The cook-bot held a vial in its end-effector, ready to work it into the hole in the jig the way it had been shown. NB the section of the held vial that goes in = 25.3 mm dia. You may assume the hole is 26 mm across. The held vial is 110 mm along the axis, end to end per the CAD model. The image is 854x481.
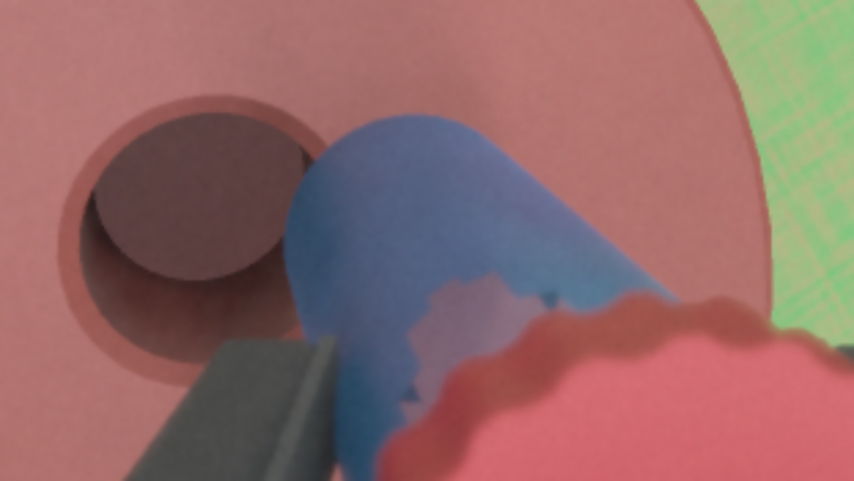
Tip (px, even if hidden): (409, 235)
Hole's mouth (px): (211, 240)
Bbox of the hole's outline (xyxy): [78, 115, 339, 367]
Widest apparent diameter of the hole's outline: 266 px
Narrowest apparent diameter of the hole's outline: 248 px
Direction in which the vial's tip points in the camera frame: [-0.28, 0.00, 0.96]
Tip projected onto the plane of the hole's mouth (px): (402, 227)
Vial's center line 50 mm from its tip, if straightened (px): (495, 340)
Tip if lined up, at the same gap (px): (213, 250)

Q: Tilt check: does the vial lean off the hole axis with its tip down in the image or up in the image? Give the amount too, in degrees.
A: Up, 1°

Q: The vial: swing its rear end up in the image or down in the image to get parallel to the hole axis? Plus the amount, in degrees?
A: Up, 1°

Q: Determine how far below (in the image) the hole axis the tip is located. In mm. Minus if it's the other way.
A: -0.5

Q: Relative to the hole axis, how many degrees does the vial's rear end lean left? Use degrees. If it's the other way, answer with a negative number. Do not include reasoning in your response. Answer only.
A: 1
